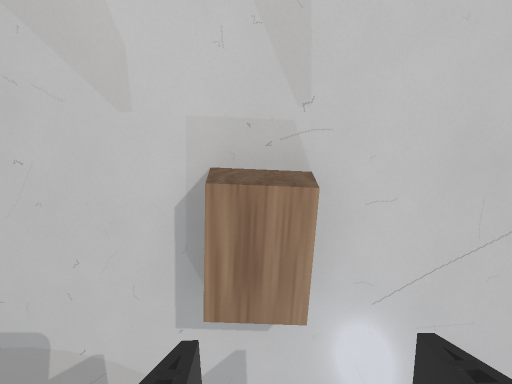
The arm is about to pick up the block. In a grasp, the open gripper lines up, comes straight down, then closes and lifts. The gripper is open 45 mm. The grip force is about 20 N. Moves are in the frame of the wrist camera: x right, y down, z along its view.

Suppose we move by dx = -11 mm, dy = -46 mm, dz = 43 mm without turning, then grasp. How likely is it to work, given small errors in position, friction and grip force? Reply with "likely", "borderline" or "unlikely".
likely

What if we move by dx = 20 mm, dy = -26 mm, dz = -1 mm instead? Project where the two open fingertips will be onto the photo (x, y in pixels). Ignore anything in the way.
[294, 250] and [508, 244]
